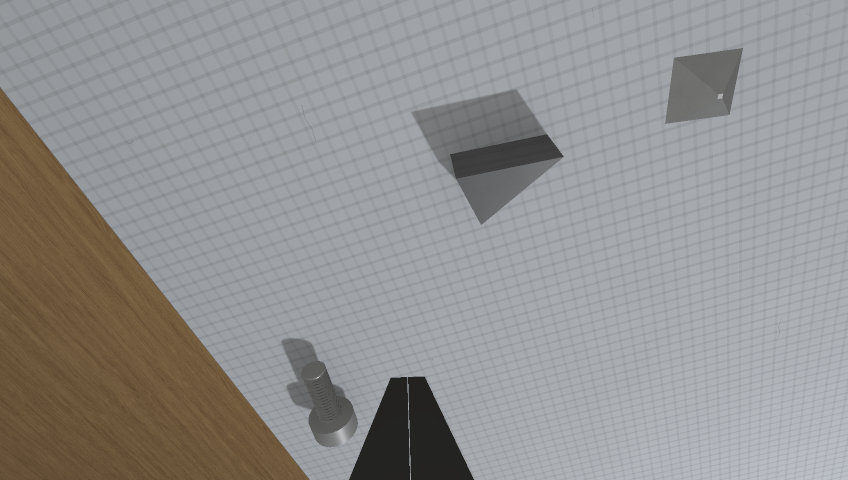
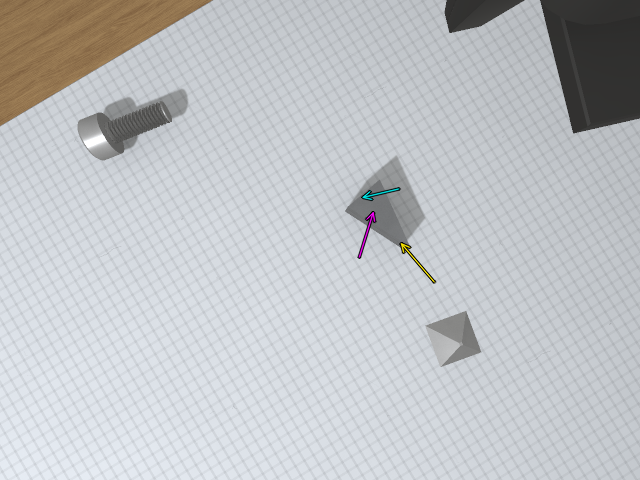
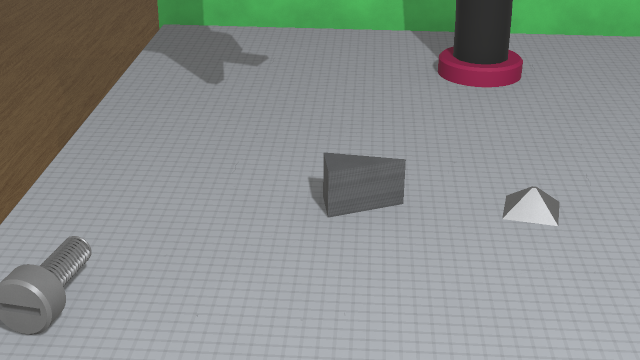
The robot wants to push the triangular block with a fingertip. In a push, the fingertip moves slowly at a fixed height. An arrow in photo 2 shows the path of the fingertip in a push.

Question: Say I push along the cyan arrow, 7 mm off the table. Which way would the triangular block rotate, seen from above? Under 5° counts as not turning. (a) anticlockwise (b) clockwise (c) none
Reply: a
